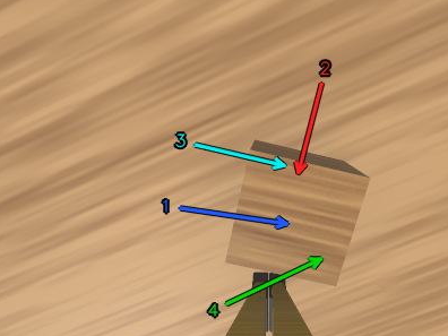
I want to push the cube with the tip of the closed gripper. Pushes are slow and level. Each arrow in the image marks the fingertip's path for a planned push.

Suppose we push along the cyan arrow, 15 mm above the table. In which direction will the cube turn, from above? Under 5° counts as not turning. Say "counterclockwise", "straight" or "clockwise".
clockwise
